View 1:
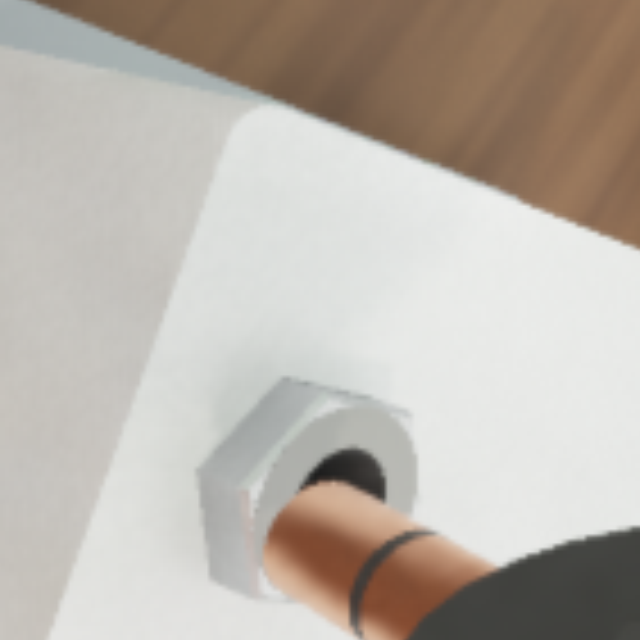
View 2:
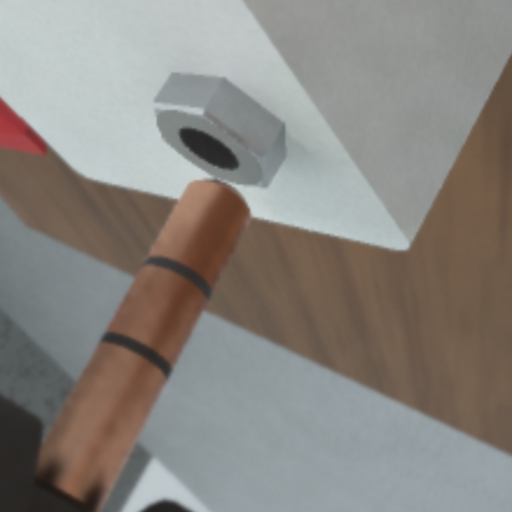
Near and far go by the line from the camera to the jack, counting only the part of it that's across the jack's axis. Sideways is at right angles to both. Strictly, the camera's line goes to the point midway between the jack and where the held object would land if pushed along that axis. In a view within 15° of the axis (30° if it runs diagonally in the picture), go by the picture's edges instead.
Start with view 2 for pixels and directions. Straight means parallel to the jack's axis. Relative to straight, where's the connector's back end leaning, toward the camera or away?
It's leaning toward the camera.
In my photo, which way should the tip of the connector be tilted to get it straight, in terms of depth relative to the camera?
Toward the camera
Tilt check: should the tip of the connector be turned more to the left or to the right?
right
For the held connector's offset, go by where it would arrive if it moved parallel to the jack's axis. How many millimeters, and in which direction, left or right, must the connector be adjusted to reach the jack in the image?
3 mm, left
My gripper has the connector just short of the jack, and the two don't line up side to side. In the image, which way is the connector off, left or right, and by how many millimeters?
Right, 3 mm
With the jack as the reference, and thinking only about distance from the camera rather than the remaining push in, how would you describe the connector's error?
Closer to the camera than the target
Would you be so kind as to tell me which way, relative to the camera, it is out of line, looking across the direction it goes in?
Toward the camera
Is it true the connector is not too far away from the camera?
Yes
